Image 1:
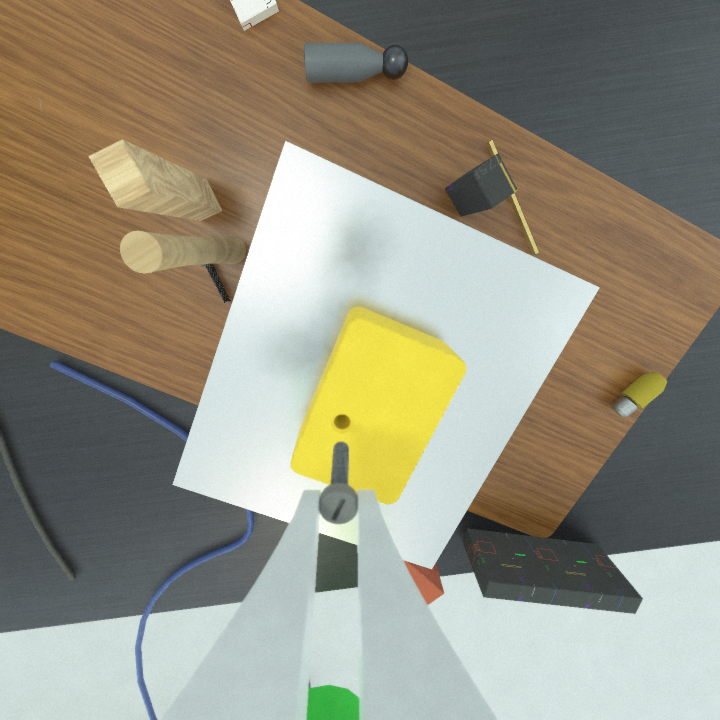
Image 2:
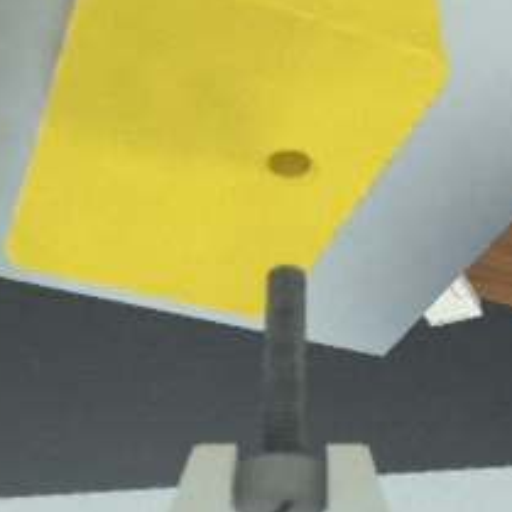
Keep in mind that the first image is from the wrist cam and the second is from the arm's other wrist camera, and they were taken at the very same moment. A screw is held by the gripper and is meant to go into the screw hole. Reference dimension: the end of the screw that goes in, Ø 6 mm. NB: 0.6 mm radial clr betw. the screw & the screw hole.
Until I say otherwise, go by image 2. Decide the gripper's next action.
It's lined up and straight, so slide it straight in.
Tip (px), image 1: (341, 447)
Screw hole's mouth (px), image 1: (342, 423)
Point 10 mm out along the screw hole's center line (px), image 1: (341, 434)
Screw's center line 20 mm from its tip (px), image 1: (339, 480)
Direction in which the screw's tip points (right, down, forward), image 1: [-0.02, -0.28, 0.96]
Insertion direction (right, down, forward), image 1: [-0.02, -0.28, 0.96]
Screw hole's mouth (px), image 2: (289, 169)
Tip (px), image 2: (286, 274)
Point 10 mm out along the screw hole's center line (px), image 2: (288, 219)
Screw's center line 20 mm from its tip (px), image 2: (283, 404)
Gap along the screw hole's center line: 20.0 mm
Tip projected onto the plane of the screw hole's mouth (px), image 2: (289, 169)
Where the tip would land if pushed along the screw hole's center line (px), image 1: (342, 423)
